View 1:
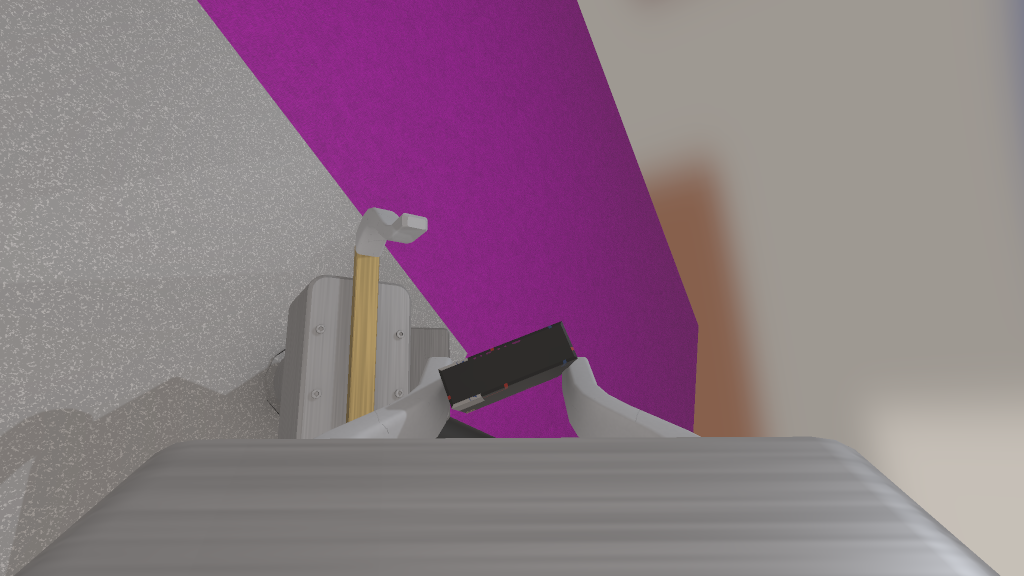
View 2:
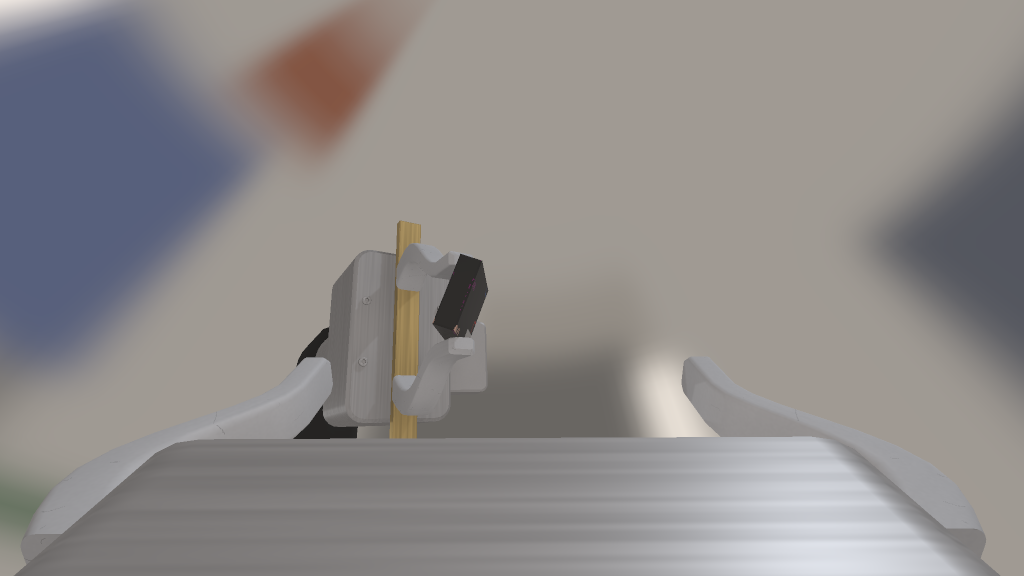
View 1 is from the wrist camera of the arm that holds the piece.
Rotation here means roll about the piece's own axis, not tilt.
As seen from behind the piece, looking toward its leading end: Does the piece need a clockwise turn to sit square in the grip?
Yes

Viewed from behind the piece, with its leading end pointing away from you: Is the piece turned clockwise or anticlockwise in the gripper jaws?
Anticlockwise

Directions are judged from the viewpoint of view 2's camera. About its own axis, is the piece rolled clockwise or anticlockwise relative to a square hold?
Clockwise

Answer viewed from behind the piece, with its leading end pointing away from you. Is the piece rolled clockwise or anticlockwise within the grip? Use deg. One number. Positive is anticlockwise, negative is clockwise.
21
